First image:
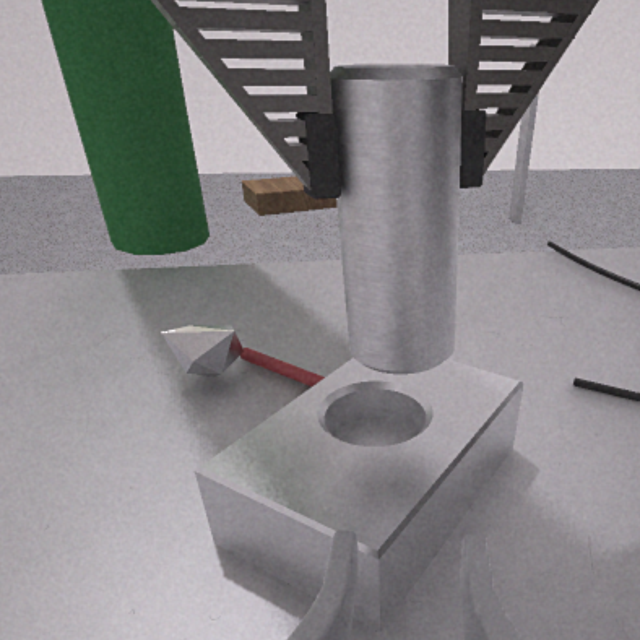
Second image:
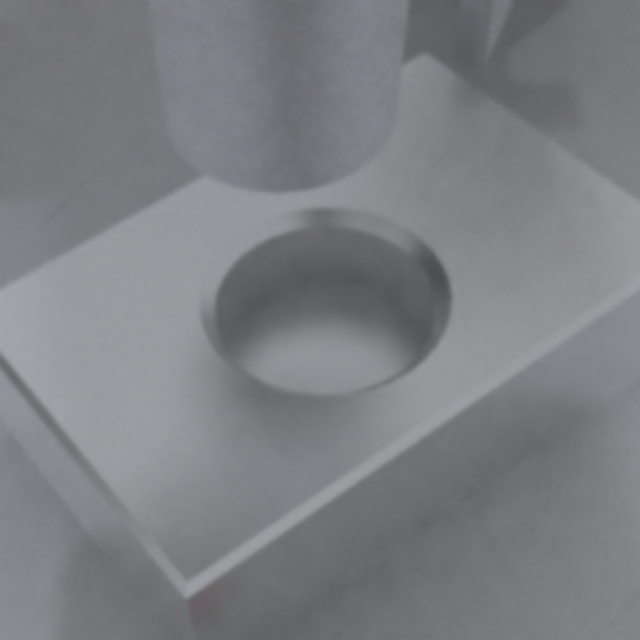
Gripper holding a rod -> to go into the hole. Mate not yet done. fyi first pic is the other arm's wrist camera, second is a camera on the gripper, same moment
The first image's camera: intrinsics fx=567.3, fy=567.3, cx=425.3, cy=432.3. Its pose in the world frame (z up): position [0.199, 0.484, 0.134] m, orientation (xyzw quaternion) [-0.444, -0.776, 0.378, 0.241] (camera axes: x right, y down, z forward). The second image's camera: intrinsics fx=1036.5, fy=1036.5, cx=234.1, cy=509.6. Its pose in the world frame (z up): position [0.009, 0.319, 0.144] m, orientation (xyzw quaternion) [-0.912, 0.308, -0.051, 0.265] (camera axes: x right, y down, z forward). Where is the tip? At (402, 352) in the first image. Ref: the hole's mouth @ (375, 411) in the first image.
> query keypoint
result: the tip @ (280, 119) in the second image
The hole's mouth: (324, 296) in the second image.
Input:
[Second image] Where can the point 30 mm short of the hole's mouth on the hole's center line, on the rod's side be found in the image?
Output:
(325, 125)
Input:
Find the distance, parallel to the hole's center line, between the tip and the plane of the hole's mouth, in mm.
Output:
24 mm
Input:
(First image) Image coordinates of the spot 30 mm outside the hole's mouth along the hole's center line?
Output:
(374, 325)
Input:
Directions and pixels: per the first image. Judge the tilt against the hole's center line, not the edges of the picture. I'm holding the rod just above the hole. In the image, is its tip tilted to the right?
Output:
Yes
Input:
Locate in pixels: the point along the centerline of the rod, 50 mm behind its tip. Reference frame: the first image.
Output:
(397, 160)
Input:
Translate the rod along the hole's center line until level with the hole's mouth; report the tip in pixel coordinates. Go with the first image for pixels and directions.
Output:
(401, 422)
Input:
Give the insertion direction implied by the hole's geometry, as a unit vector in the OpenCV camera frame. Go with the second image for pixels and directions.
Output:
[0.07, 0.51, 0.85]
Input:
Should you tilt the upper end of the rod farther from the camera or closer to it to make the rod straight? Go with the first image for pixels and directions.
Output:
closer
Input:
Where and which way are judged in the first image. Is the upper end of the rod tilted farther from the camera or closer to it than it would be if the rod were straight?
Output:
farther
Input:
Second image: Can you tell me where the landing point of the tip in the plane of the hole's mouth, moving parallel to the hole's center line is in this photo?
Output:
(285, 255)
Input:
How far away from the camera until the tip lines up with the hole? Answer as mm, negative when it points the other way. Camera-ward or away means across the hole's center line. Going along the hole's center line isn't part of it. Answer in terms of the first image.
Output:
6
